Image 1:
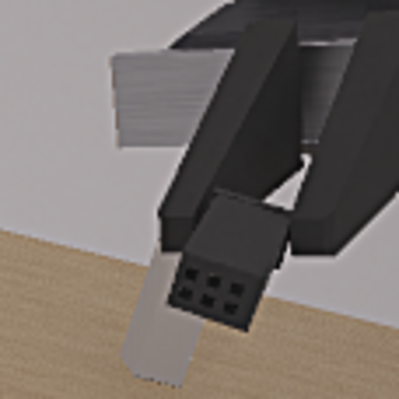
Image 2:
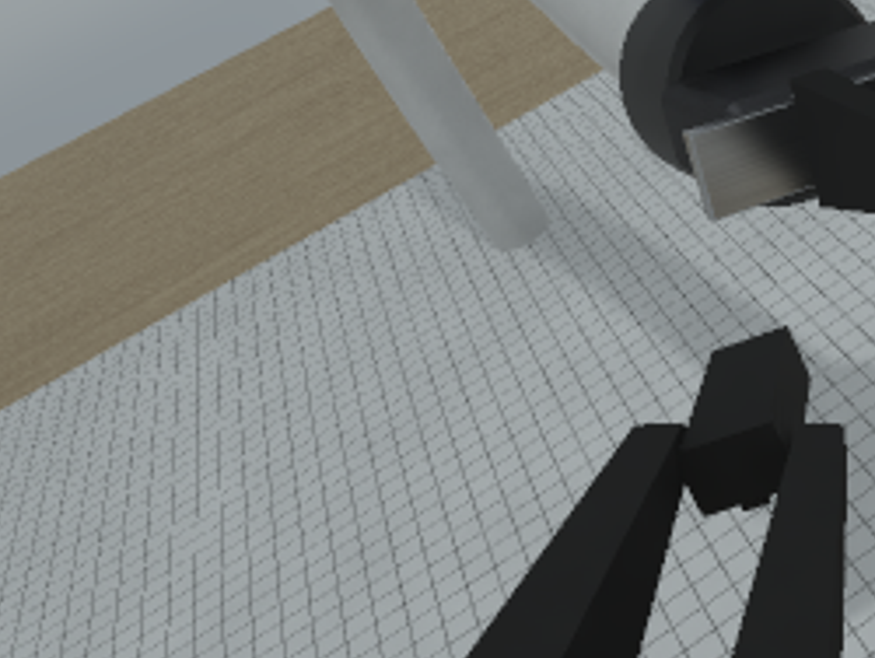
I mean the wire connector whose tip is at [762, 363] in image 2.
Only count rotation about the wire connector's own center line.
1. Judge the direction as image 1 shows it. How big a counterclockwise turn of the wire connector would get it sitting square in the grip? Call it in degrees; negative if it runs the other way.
20

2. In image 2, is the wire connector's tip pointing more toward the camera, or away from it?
away
